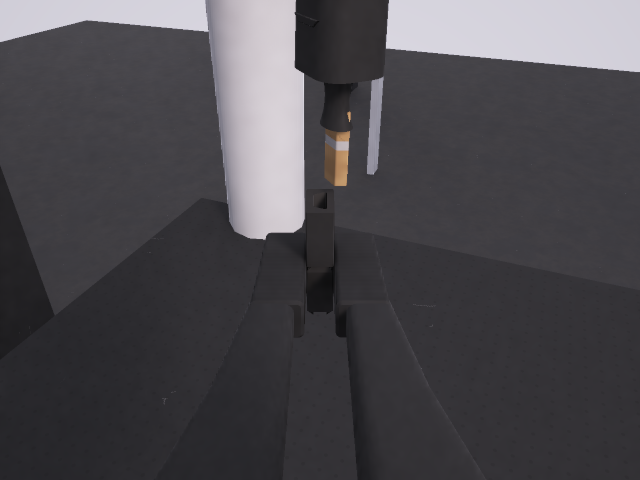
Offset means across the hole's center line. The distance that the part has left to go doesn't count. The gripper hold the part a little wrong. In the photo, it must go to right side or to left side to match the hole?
Left side
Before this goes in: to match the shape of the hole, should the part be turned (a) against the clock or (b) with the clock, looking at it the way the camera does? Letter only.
b
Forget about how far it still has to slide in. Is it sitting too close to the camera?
No
